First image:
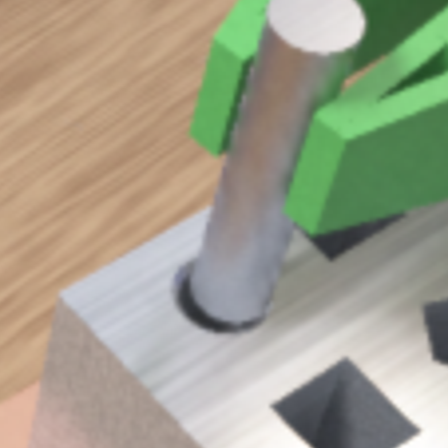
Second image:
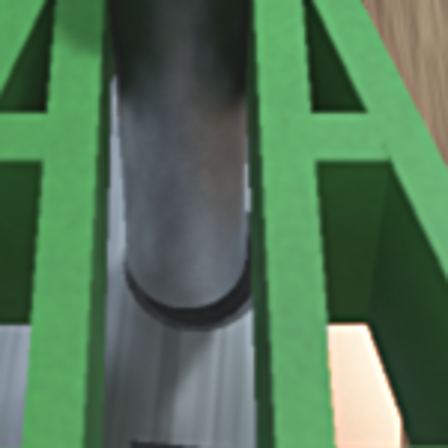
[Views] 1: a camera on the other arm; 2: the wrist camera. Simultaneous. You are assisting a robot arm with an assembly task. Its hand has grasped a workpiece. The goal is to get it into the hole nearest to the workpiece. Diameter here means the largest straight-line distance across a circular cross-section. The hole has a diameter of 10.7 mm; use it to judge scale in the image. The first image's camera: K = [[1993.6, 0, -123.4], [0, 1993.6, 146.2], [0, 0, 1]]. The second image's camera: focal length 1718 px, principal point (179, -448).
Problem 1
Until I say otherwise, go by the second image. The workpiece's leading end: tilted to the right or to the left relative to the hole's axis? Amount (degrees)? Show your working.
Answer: Leading end at (186, 250)
30 mm back along its center line: (179, 34)
If it were straight, that would be at (187, 46)
The difference has a component of 8.3 px to the left
At about 13.44 px/mm, that's 8.3 / 13.44 = 0.6 mm
Its rear end leans asin(0.6 / 30) = 1° that way, so its leading end points to the right
Answer: Right, 1°

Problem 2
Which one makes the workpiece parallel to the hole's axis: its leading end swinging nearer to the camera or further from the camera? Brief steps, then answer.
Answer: Leading end at (186, 250)
30 mm back along its center line: (179, 34)
If it were straight, that would be at (187, 46)
The difference has a component of 11.4 px further from the camera
At about 11.55 px/mm, that's 11.4 / 11.55 = 1.0 mm
Its rear end leans asin(1.0 / 30) = 2° that way, so its leading end points nearer to the camera
Answer: Further
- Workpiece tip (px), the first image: (230, 288)
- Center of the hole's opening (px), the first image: (221, 294)
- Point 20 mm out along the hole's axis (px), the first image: (252, 194)
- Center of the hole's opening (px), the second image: (196, 259)
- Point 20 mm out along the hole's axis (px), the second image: (198, 131)
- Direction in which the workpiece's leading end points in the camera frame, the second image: [0.02, 0.79, 0.62]
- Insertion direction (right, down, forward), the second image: [0.00, 0.77, 0.64]
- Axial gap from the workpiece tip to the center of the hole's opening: 1.9 mm
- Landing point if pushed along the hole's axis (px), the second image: (186, 262)
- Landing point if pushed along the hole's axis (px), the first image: (228, 297)
